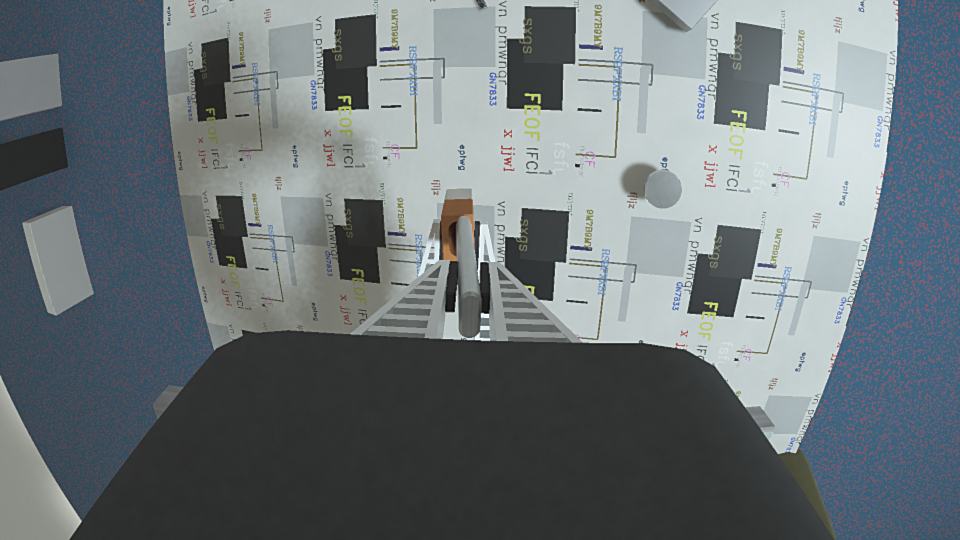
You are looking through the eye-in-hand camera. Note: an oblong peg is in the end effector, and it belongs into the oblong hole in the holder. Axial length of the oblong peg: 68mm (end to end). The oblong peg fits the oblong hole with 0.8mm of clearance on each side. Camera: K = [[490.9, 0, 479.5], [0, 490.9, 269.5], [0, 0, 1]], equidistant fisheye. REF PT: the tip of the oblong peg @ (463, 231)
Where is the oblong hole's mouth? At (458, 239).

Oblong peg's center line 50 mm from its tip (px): (467, 285)
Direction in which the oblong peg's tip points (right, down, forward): [-0.05, -0.35, 0.93]
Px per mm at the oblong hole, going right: 2.8
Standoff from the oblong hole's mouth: 1.0 mm
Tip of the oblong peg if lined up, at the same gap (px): (458, 240)
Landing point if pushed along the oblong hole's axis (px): (463, 230)
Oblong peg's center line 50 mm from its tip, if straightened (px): (461, 288)
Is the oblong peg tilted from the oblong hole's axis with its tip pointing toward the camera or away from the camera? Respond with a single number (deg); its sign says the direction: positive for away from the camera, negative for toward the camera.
1
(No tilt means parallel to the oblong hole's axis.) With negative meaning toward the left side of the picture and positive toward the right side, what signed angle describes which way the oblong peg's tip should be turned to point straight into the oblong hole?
+2°
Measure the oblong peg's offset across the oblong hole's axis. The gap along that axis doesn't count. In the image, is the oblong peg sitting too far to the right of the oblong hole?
Yes
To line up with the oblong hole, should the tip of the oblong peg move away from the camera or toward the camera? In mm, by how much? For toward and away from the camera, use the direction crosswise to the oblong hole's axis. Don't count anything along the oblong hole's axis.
Away, 3.4 mm
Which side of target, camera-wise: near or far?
Near.
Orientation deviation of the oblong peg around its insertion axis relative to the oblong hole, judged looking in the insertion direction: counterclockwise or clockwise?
clockwise
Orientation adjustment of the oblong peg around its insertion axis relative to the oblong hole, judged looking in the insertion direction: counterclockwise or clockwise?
counterclockwise
